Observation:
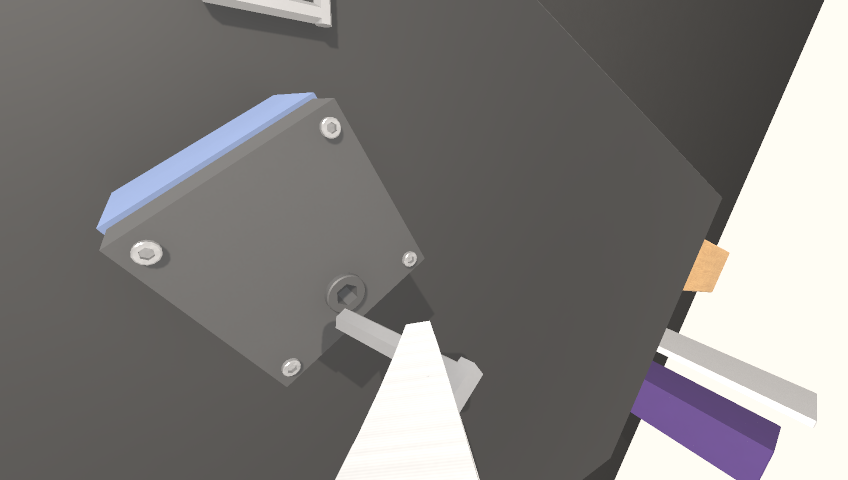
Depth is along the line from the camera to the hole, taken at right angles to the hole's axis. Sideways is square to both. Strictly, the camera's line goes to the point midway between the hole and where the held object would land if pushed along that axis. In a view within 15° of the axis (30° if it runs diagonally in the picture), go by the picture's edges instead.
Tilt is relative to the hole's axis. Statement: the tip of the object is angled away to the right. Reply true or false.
false

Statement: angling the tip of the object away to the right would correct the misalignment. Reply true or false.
true

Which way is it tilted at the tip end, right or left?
left

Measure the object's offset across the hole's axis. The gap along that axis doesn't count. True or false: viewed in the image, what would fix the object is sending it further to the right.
True

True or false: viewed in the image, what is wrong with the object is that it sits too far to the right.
False

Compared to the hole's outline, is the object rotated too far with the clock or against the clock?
with

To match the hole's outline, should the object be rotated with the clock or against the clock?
against

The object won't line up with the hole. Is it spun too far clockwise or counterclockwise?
It's spun 11° too far clockwise.
